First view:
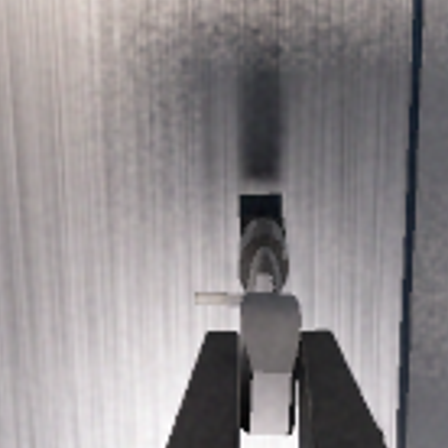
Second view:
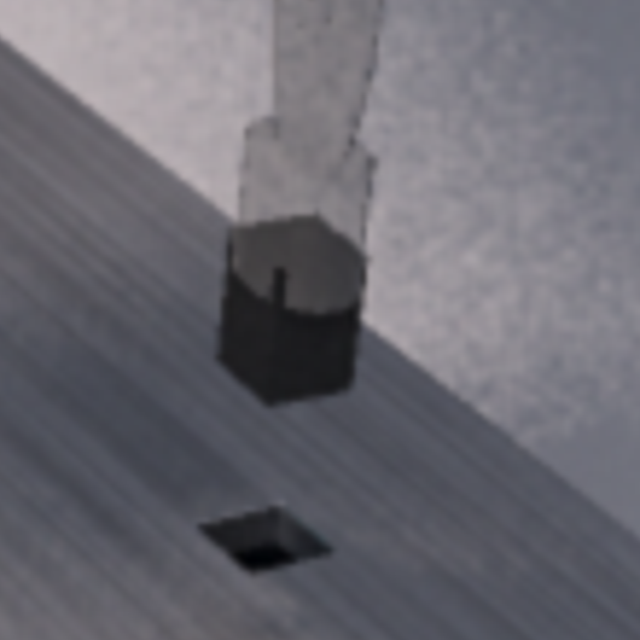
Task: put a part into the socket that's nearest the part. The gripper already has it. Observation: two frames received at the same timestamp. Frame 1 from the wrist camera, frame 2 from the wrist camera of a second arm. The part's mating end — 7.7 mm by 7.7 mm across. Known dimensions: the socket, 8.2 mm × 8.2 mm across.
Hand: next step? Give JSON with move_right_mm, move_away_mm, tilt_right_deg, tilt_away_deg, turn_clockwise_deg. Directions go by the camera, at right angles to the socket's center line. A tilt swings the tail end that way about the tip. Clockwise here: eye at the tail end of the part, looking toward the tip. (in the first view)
{"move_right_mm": 0.0, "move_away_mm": 0.1, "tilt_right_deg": 0, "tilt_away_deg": 0, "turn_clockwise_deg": -3}
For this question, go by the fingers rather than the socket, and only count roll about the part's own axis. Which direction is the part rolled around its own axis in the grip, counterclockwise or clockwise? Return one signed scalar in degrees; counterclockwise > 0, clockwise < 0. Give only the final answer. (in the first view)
-3
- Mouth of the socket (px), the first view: [260, 214]
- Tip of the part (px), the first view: [261, 235]
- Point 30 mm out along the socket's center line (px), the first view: [263, 261]
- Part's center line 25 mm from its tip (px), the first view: [264, 278]
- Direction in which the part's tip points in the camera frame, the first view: [0.00, -0.33, 0.94]
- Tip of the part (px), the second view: [283, 377]
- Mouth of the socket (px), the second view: [265, 537]
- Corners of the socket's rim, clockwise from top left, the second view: [194, 523], [280, 503], [337, 551], [250, 573]
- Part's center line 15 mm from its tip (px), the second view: [303, 202]
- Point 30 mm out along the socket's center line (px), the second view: [305, 196]
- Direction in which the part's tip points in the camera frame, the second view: [-0.16, 0.84, 0.52]
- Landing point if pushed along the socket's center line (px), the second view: [265, 537]
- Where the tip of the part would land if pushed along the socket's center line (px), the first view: [260, 214]
